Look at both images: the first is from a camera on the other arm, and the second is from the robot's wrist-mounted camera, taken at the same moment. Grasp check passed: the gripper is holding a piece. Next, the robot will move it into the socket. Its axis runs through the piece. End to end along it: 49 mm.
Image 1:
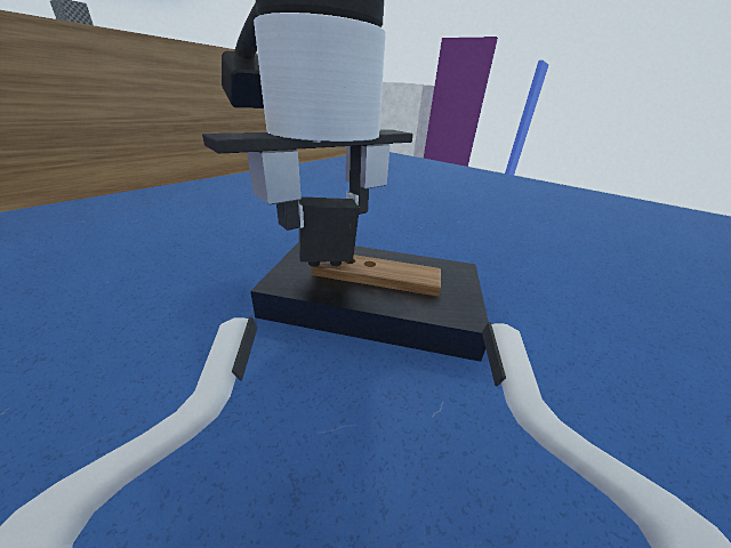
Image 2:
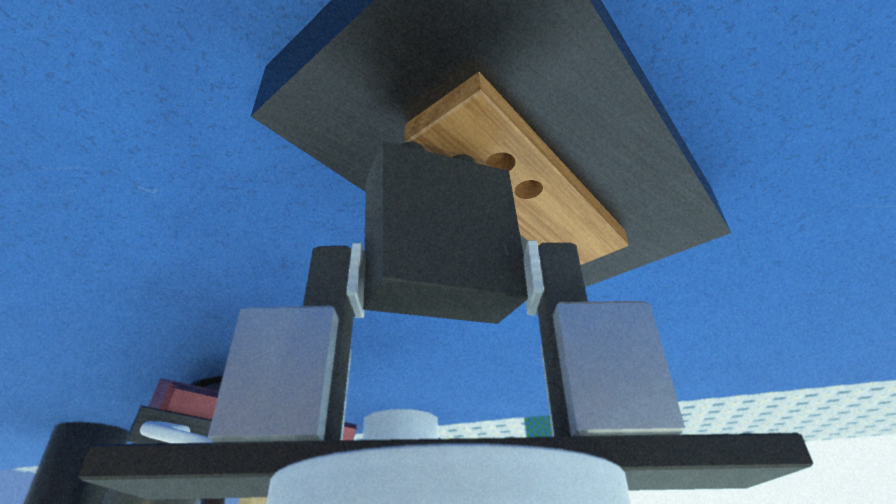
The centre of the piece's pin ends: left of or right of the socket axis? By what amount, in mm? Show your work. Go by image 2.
Tip at (436, 156), socket at (514, 177)
Gap along the axis ≈ 1.0 mm
Pushed straight in, it lands at (436, 154)
Its miss has a component of 76.8 px left
Scale that way ≈ 3.23 px/mm
Offset = 76.8 / 3.23 = 23.8 mm
Answer: 23.8 mm left
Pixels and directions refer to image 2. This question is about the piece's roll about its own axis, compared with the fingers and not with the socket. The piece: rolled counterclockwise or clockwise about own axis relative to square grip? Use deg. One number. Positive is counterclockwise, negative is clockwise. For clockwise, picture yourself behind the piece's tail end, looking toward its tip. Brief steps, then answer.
Across its tip, its midline runs from (396, 147) to (473, 165)
Square in the fingers, that would run from (394, 159) to (477, 154)
So it's rolled about 23° clockwise
Answer: -23
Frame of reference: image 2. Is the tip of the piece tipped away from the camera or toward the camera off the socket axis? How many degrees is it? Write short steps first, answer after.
Tip at (436, 156)
30 mm back along its center line: (442, 241)
If it were straight, that would be at (437, 238)
The difference has a component of 3.8 px away from the camera
At about 2.2 px/mm, that's 3.8 / 2.2 = 1.7 mm
Its tail end leans asin(1.7 / 30) = 3° that way, so its tip points toward the camera
Answer: 3 degrees toward
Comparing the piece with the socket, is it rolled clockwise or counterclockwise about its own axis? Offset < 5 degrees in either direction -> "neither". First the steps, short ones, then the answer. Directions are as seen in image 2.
Across its tip, its midline runs from (396, 147) to (473, 165)
Matched to the socket, that would run from (407, 135) to (461, 175)
So it's rolled about 27° counterclockwise
Answer: counterclockwise
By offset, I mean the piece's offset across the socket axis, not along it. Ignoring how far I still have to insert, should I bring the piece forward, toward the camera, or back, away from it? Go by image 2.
I should bring it back.
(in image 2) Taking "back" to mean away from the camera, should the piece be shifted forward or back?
back
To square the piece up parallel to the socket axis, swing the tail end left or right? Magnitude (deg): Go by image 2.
2 degrees left
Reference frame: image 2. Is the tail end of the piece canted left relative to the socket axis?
no
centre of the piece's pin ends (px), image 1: (325, 264)
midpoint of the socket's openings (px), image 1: (359, 262)
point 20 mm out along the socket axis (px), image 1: (361, 239)
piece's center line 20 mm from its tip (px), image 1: (326, 240)
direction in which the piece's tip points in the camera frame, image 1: [-0.14, 0.84, 0.53]
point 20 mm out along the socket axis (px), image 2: (521, 227)
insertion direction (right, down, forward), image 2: [-0.03, -0.83, 0.56]
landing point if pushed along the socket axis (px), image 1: (325, 265)
